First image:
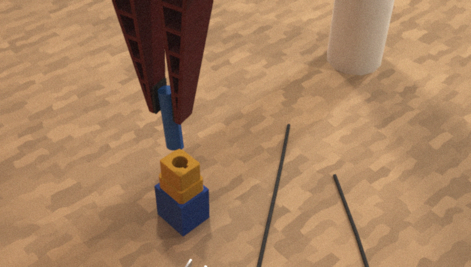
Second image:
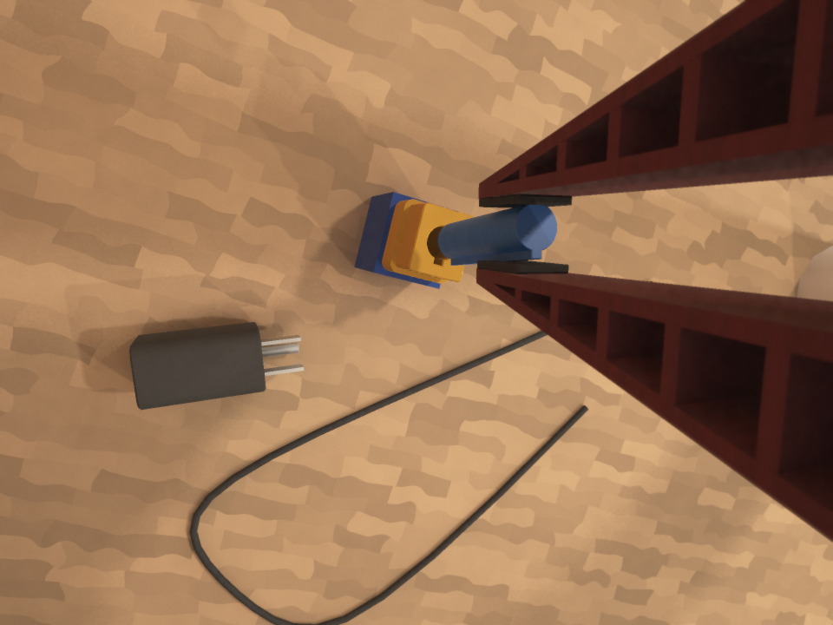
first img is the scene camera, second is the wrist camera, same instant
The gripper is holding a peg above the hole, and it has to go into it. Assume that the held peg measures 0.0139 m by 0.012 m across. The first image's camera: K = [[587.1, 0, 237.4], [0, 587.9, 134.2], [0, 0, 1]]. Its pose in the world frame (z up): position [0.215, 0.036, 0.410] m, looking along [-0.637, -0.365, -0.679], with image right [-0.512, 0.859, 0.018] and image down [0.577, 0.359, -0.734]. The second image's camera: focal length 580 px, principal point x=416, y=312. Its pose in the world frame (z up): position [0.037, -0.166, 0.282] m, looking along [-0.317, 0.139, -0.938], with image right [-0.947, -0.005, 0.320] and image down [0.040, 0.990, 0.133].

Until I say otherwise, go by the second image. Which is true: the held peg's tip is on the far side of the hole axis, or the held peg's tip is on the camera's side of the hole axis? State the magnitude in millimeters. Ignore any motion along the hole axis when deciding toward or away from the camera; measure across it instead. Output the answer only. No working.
4.0 mm to the camera's side

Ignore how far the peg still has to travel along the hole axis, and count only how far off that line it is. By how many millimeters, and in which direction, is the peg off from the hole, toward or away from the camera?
4.0 mm toward the camera

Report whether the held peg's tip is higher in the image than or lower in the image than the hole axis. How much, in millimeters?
0.8 mm higher

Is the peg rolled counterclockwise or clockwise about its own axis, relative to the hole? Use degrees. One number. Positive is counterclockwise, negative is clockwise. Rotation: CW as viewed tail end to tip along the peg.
14

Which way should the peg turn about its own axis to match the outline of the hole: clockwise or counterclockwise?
clockwise

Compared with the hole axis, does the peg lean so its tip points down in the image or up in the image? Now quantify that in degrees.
5° down

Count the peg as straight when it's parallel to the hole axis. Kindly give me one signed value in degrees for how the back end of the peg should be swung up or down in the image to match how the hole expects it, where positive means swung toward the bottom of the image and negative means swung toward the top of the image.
+5°

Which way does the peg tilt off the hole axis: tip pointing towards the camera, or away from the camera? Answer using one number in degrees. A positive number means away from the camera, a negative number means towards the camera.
-1

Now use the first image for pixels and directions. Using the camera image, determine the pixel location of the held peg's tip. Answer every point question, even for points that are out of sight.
x=174, y=145

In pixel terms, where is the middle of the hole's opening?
x=179, y=161

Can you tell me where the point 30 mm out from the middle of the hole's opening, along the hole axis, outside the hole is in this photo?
x=177, y=133

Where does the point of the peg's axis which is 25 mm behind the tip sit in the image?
x=170, y=118

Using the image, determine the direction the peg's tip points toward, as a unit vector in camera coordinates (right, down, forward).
[0.04, 0.78, 0.63]

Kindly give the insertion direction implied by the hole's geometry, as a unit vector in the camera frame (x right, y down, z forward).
[-0.02, 0.73, 0.68]

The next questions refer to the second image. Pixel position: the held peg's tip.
x=454, y=241

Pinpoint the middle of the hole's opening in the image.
x=443, y=243

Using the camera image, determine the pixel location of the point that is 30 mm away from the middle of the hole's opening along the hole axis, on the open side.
x=477, y=245

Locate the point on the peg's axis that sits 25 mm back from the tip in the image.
x=489, y=235

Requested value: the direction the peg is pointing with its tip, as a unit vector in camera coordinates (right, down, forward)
[-0.35, -0.04, 0.94]

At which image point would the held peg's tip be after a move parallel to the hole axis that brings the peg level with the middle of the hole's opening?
x=433, y=240

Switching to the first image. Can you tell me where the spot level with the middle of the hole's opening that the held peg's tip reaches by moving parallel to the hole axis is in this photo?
x=175, y=164

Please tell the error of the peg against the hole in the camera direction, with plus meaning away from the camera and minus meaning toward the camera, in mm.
-2.5 mm

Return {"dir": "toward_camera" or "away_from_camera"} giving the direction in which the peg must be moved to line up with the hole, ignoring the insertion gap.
{"dir": "away_from_camera"}
